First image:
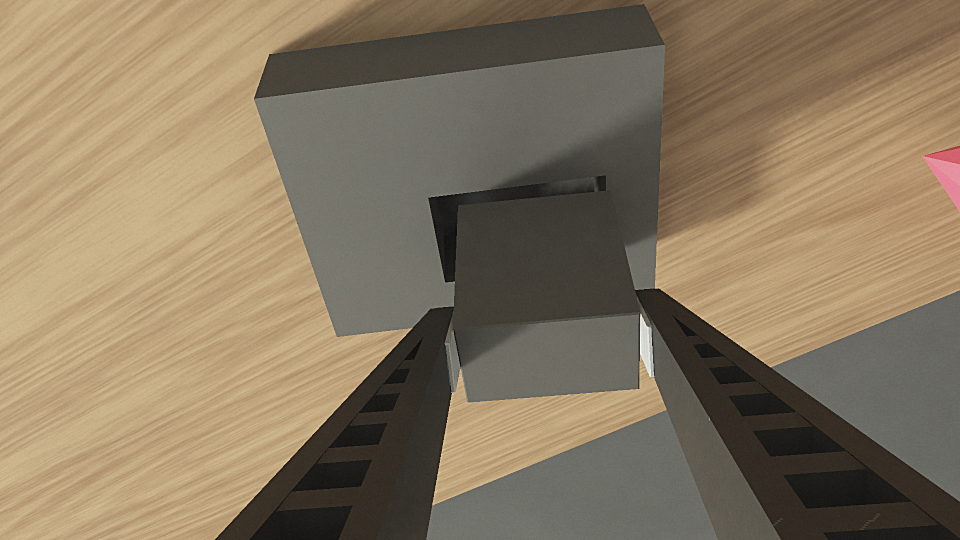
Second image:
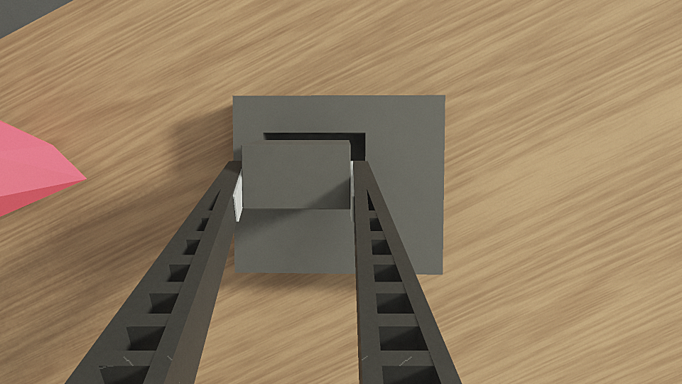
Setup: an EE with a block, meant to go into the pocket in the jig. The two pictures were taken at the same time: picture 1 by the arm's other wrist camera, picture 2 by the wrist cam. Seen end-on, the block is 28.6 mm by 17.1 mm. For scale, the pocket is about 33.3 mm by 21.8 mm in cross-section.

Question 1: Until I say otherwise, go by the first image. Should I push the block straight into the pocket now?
No. Tilt the block's rear end 2° right and 3° away from the camera, pivoting on its leading end. Move the block 3.0 mm left. Then slide it straight in.
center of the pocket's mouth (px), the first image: [521, 231]
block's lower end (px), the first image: [537, 233]
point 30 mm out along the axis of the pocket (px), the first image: [537, 344]
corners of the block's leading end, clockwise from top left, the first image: [458, 204], [610, 189], [612, 261], [469, 274]
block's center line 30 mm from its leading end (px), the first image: [547, 341]
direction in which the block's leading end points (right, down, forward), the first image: [0.00, -0.62, 0.78]
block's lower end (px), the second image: [304, 166]
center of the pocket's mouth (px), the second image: [314, 166]
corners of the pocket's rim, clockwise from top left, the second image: [263, 132], [365, 132], [365, 199], [263, 199]
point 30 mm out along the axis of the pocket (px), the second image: [303, 169]
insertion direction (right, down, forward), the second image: [0.04, -0.07, 1.00]
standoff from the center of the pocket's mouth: 1.2 mm
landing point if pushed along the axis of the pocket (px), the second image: [305, 166]
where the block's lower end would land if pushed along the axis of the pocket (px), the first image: [536, 229]
